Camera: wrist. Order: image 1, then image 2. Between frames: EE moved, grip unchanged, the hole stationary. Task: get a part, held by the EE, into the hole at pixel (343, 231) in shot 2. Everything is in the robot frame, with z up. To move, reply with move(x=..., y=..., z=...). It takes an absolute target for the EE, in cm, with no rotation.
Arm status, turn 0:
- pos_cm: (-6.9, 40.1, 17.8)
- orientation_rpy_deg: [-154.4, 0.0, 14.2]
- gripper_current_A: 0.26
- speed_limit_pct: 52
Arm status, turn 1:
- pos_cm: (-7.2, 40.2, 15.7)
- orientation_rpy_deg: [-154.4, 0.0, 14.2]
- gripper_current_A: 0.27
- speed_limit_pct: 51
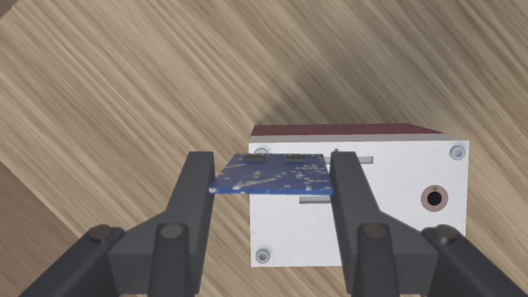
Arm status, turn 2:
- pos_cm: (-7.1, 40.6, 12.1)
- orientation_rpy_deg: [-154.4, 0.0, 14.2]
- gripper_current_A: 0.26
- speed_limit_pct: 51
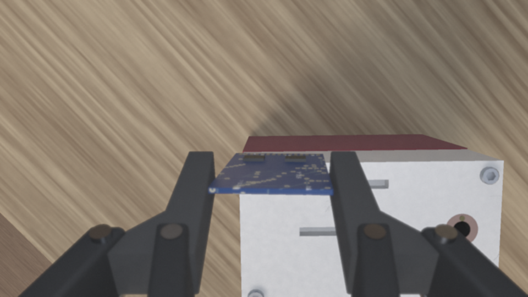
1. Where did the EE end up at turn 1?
(-7.2, 40.2, 15.7)
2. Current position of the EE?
(-7.1, 40.6, 12.1)
